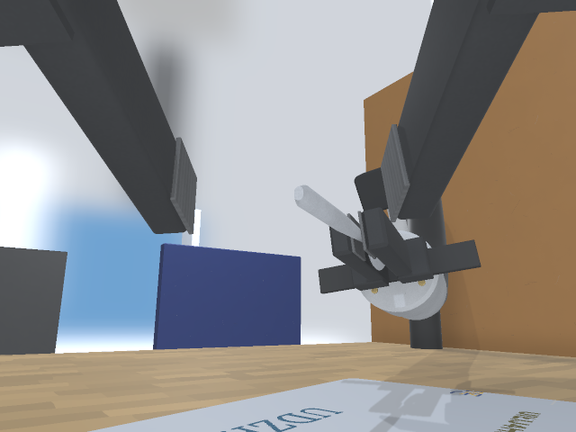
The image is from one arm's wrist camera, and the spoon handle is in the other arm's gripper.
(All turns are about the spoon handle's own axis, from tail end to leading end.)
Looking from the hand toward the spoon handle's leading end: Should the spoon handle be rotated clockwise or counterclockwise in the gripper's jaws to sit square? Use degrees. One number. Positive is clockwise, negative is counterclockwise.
+8
